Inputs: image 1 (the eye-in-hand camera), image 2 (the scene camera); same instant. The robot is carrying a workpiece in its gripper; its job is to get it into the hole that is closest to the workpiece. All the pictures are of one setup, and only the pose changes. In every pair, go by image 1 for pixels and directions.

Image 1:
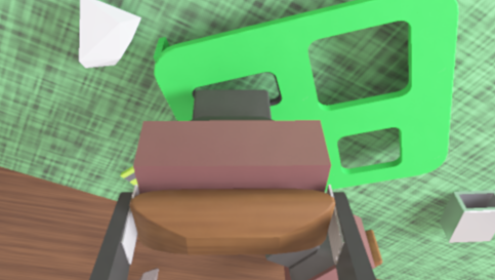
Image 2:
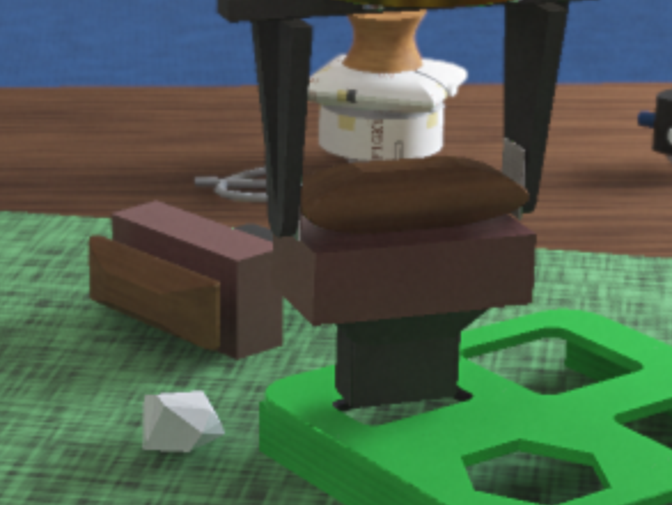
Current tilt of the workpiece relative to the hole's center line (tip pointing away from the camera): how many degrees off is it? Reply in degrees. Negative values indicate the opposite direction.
1
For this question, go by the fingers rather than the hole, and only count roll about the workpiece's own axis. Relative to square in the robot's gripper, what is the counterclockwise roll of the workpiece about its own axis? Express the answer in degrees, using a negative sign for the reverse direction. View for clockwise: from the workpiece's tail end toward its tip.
0
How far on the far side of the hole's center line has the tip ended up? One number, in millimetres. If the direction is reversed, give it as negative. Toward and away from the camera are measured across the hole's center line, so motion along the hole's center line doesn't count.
0.5
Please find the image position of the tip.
[231, 100]
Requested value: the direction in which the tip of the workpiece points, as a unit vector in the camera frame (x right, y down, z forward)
[-0.01, -0.59, 0.81]

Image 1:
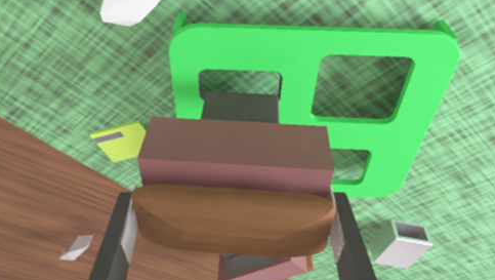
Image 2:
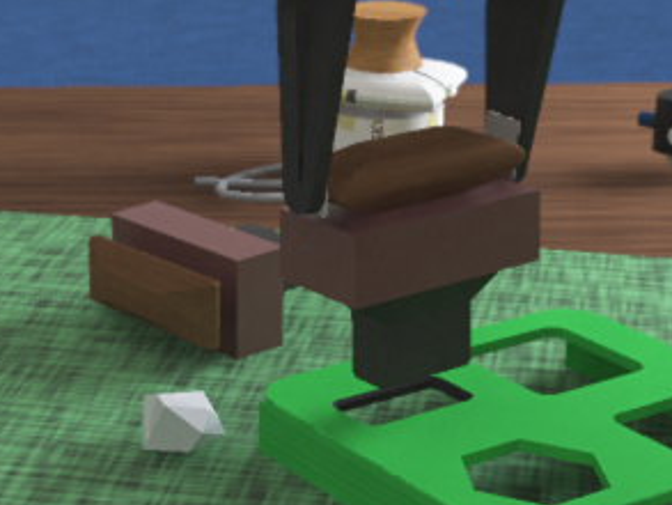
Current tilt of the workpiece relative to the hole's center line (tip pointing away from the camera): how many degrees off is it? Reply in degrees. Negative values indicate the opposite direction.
3
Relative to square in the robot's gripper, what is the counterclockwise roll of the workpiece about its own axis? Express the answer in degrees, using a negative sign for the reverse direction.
0
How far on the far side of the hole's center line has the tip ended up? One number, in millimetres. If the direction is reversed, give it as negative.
1.7
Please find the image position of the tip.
[241, 104]
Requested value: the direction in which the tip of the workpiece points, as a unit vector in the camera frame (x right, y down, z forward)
[0.08, -0.56, 0.82]

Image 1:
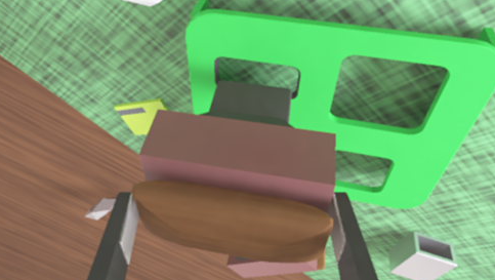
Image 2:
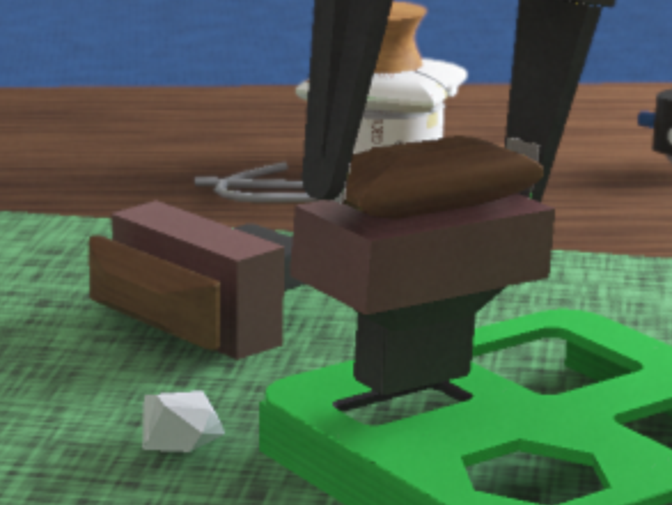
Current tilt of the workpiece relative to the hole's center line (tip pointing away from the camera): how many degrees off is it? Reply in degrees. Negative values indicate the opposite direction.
0
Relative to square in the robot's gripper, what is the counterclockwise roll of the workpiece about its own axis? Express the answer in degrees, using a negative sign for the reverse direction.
0
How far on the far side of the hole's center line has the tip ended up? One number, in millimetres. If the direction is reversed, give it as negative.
2.3
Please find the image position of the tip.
[254, 94]
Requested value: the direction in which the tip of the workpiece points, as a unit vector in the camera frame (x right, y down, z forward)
[0.18, -0.65, 0.74]

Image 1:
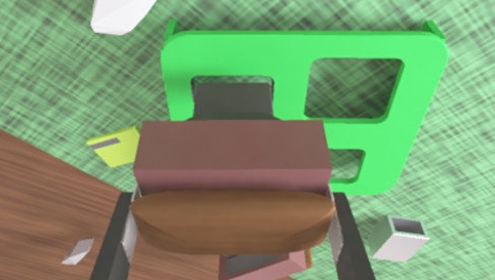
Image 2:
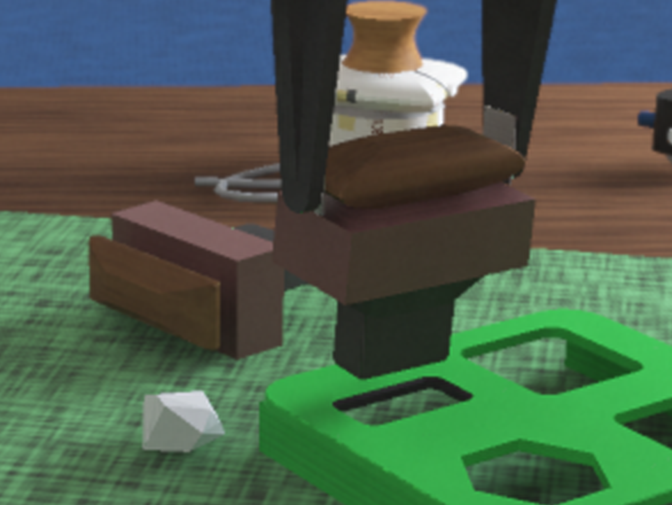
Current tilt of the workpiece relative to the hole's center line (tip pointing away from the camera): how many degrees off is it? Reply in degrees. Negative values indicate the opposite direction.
-3
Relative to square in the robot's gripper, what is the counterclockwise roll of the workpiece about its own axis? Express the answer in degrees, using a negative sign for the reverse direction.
1
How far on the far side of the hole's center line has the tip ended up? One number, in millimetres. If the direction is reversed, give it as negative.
-6.8
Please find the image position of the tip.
[233, 93]
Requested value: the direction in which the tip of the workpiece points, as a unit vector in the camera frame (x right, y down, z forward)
[0.01, -0.66, 0.75]

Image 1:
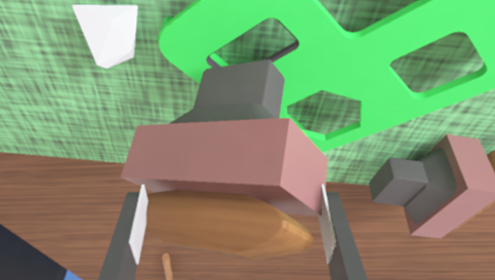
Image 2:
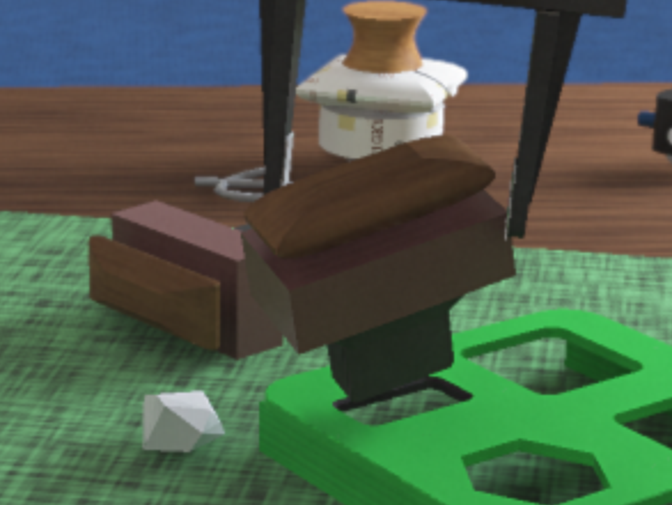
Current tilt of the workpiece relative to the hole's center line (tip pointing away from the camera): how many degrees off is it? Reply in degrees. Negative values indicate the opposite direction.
-14
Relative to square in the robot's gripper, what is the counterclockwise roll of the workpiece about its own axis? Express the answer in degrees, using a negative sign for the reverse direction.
31
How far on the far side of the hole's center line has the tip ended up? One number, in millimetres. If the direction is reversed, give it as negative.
2.6
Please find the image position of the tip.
[243, 72]
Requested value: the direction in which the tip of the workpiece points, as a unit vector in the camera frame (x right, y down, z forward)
[0.19, -0.84, 0.50]
